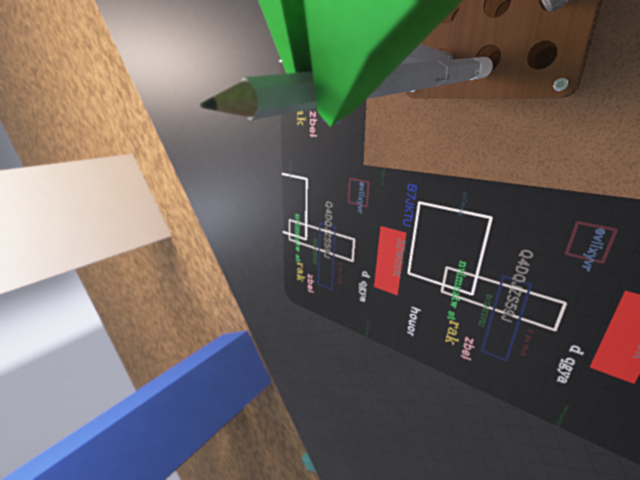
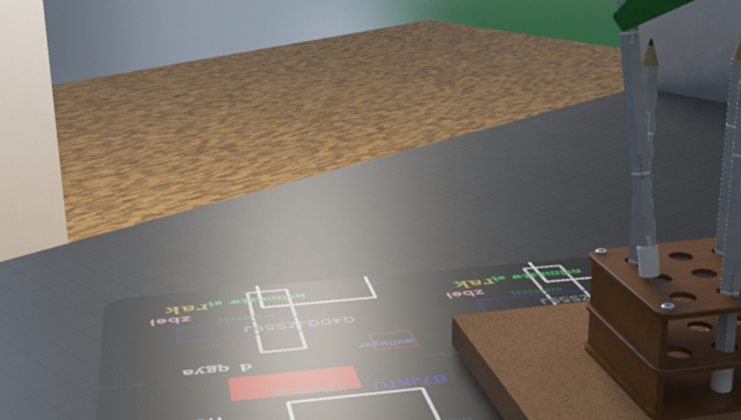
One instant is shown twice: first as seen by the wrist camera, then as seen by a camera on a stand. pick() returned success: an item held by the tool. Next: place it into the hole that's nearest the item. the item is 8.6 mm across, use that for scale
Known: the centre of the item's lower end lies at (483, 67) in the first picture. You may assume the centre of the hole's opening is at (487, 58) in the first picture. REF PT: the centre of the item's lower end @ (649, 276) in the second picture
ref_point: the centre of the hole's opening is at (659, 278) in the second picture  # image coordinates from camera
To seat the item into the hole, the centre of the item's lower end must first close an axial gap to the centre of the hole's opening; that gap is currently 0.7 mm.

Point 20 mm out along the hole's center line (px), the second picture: (662, 233)
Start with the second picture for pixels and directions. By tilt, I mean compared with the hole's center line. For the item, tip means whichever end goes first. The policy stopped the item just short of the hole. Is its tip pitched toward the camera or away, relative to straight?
Its tip is pitched toward the camera.
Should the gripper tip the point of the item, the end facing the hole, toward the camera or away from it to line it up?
Away from it
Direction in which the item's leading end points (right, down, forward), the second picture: [0.13, 0.97, 0.22]
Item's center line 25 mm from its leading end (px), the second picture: (645, 219)
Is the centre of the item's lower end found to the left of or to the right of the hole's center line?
Left
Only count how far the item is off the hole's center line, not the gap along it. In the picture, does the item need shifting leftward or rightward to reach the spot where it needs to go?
It needs shifting rightward.
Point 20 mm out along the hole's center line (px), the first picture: (476, 54)
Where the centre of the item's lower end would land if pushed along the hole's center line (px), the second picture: (649, 278)
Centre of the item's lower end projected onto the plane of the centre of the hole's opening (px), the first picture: (483, 67)
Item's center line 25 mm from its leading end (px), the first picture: (460, 70)
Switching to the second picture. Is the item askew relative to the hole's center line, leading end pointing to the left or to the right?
Right
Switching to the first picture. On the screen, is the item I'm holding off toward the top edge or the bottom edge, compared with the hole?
bottom
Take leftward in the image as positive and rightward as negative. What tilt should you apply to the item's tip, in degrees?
7°
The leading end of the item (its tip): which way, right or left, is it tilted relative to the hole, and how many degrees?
Right, 7°
